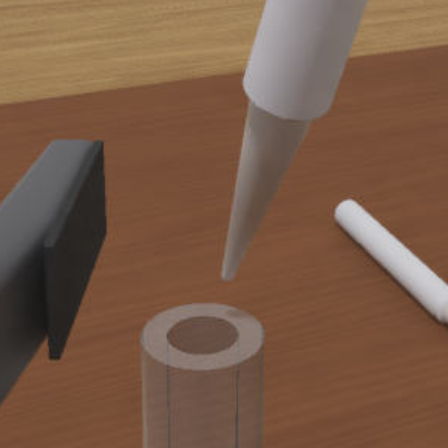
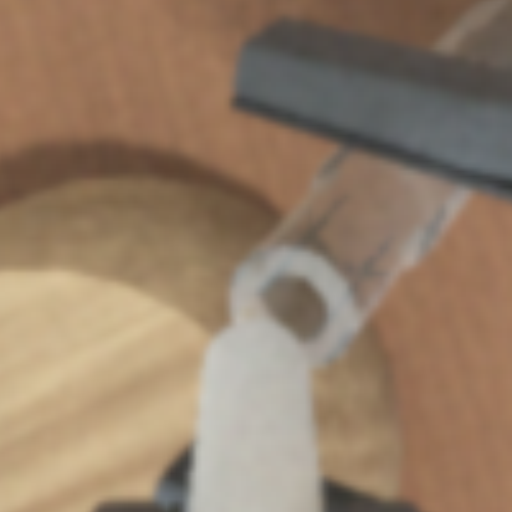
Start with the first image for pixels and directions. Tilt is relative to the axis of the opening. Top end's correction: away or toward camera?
away
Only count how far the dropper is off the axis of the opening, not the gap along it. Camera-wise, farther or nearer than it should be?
Farther
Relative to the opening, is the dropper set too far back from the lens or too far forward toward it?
Too far back from the lens, 3 mm.
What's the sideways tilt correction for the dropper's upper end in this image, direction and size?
Left, 13°
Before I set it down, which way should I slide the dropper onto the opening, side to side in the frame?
Left
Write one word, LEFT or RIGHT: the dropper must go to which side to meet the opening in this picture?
LEFT
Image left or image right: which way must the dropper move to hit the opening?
Image left
